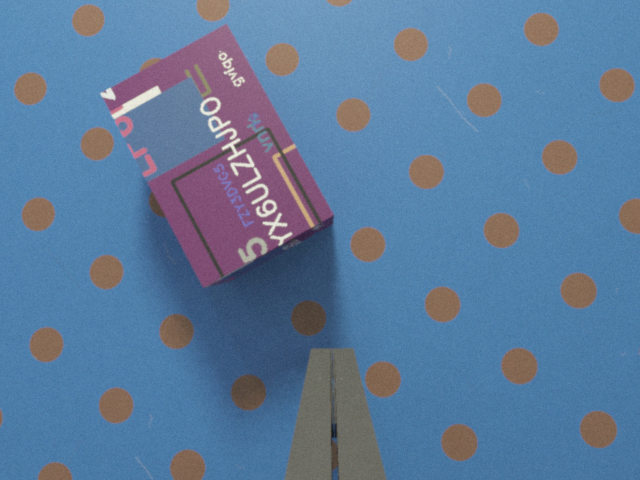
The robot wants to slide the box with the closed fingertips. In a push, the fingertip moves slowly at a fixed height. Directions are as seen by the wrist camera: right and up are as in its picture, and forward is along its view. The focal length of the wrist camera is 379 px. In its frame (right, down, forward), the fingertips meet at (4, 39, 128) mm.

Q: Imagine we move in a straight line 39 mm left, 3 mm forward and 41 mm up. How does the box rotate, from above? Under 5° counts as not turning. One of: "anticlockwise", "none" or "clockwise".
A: clockwise
